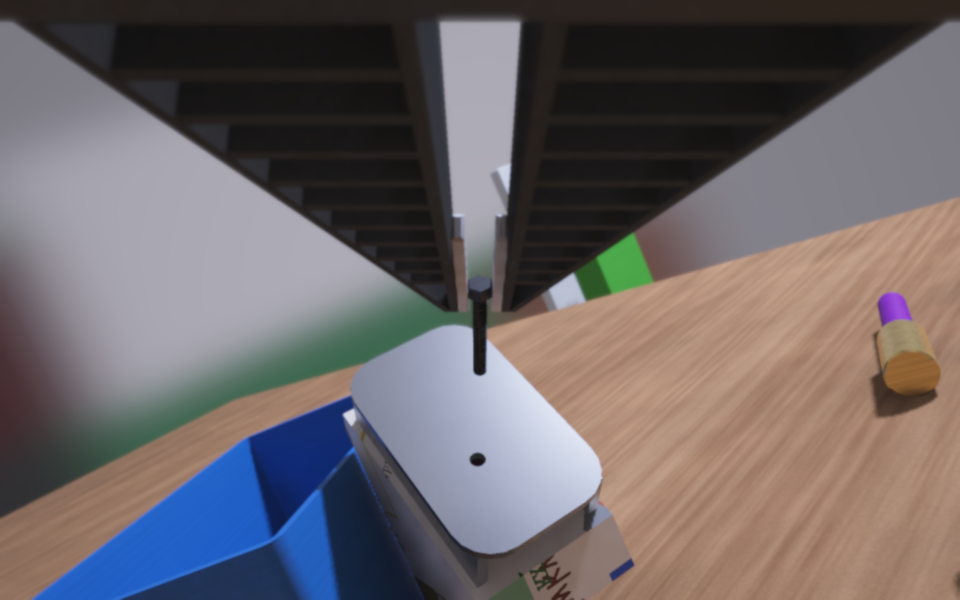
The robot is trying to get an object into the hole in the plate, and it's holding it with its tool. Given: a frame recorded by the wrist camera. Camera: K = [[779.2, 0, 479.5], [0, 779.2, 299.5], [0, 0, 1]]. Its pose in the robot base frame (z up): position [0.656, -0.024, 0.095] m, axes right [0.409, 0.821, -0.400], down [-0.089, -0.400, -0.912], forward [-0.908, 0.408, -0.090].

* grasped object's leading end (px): (479, 371)
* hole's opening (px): (477, 459)
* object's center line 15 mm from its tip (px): (479, 322)
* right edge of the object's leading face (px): (486, 371)
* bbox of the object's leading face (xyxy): [473, 365, 486, 376]
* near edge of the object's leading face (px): (479, 376)
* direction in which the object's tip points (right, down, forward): [0.00, 0.71, 0.70]
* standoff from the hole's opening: 32 mm
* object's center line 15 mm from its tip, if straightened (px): (479, 322)
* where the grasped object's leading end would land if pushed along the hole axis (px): (479, 456)
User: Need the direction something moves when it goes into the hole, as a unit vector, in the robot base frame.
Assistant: [-0.70, 0.00, -0.71]
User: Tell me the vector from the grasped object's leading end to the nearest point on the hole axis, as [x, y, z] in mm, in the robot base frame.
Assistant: [0.2, -0.8, -0.2]
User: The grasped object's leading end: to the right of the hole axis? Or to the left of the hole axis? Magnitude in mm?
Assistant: 1 mm right
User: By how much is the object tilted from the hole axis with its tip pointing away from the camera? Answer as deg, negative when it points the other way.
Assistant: 0
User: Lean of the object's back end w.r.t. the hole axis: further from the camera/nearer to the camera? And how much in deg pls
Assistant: 0°
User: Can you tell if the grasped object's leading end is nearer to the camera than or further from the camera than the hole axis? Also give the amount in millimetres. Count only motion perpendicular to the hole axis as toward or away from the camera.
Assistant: 1 mm further
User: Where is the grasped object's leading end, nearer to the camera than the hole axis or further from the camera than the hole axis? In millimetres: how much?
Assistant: 1 mm further
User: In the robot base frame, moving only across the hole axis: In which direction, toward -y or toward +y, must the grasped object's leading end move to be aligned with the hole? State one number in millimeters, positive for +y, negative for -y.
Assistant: -1
